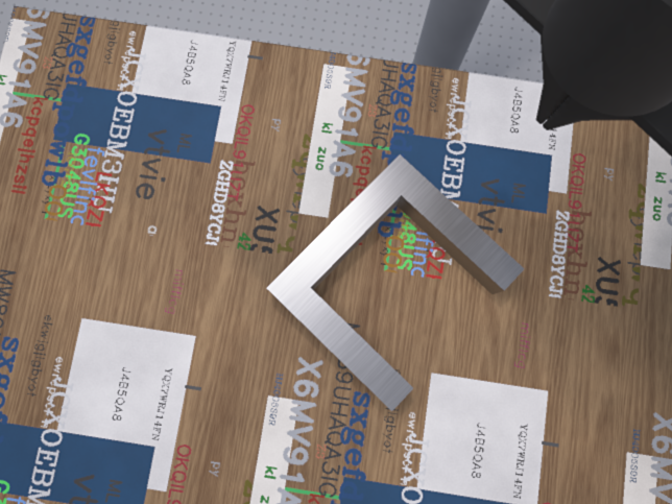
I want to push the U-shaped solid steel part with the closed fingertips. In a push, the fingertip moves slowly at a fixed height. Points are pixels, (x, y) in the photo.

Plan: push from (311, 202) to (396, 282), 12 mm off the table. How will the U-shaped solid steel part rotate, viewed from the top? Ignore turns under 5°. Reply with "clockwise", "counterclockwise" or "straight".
straight
